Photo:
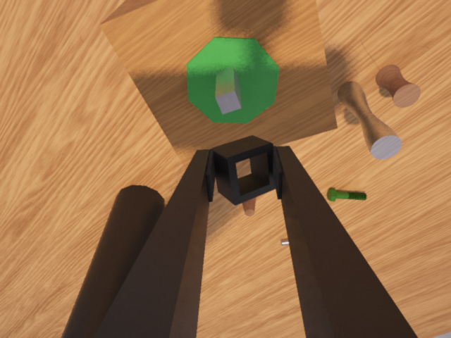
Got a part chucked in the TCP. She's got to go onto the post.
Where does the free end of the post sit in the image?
(228, 102)

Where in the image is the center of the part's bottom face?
(235, 163)

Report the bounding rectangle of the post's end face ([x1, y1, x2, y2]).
[215, 90, 241, 114]

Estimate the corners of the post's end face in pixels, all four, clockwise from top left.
(215, 97), (234, 90), (241, 108), (222, 114)

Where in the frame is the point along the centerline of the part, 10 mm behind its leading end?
(248, 171)

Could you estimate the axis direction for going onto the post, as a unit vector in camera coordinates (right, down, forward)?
[-0.01, -0.64, 0.77]

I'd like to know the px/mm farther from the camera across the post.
1.5

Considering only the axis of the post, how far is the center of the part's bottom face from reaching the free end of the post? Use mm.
67.4 mm

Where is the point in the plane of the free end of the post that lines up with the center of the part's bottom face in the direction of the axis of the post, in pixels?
(232, 88)

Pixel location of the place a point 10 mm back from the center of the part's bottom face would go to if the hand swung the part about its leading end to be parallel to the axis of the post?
(236, 180)

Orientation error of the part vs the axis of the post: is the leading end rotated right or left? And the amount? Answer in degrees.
Left, 28.8 degrees

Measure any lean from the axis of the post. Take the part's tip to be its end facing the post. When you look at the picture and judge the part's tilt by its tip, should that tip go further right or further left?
The tip should go further right.

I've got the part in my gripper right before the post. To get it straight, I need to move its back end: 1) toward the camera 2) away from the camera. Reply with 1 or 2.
2

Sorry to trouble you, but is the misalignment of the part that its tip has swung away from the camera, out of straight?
Yes

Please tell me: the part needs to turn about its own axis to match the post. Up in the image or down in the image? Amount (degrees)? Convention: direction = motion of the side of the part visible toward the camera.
Down, 16.8 degrees

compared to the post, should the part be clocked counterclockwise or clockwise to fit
counterclockwise

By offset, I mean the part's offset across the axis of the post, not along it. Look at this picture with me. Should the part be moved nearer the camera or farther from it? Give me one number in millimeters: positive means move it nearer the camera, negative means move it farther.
-9.0 mm

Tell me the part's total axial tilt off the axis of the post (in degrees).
34.1 degrees
